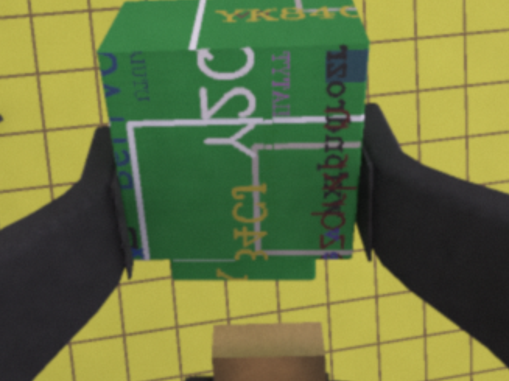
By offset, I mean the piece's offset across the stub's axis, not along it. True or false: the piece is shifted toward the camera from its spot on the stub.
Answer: False
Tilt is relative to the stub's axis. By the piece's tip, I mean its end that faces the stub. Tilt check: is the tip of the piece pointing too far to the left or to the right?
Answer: left
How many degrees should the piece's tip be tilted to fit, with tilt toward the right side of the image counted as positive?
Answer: 2.1°
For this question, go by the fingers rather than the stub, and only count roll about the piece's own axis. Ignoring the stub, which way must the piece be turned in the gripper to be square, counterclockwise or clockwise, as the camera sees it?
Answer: It must be turned counterclockwise in the gripper.
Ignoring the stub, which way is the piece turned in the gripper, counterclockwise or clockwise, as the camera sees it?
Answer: It's turned clockwise in the gripper.
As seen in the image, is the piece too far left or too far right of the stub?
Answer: Too far left
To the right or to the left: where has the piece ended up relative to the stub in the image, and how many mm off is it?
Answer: To the left, 3.1 mm
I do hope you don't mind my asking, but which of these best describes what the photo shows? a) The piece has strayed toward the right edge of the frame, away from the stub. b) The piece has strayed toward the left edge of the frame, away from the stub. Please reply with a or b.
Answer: b
